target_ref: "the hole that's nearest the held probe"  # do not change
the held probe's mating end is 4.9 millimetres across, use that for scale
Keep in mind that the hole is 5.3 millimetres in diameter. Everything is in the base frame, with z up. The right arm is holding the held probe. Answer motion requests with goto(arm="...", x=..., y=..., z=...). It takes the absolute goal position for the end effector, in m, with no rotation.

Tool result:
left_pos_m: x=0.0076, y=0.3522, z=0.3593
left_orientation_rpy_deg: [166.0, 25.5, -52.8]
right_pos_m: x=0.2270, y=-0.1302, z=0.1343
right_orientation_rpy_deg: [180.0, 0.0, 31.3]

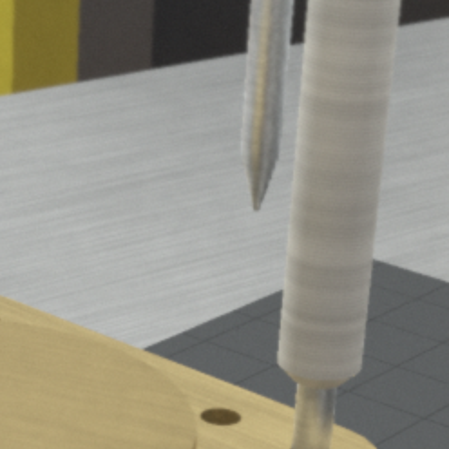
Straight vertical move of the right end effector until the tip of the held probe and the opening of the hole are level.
goto(arm="right", x=0.2270, y=-0.1302, z=0.1072)
